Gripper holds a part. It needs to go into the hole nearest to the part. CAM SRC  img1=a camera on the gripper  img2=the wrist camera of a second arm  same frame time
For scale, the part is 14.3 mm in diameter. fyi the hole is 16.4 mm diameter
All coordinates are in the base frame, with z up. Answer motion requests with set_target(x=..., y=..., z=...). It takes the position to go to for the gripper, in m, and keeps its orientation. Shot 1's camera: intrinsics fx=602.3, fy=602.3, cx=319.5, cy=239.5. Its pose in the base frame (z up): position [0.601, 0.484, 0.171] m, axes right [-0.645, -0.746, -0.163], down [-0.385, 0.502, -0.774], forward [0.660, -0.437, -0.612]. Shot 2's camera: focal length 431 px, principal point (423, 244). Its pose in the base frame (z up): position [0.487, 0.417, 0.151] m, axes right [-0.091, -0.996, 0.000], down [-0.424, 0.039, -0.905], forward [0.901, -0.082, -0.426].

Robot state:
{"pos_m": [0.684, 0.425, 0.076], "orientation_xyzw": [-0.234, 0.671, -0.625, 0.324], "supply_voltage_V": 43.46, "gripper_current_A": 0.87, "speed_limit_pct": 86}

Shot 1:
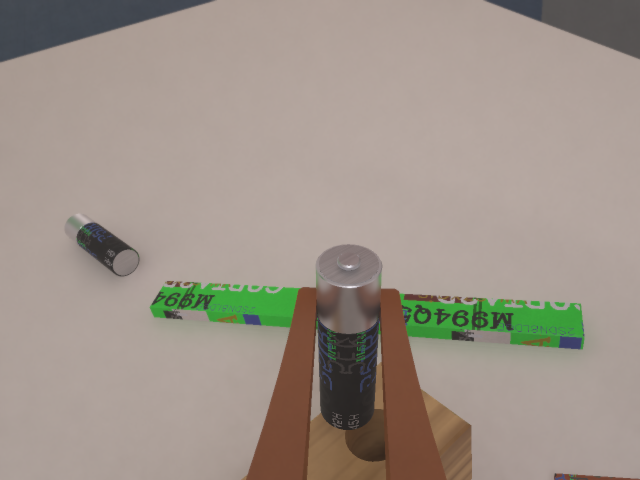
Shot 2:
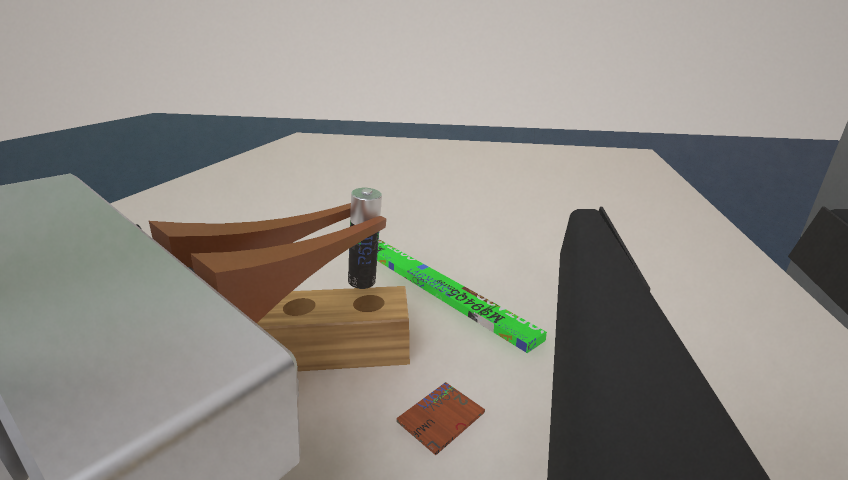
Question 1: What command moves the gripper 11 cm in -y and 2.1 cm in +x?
set_target(x=0.705, y=0.315, z=0.076)

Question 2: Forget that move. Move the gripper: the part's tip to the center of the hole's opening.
set_target(x=0.678, y=0.422, z=0.066)
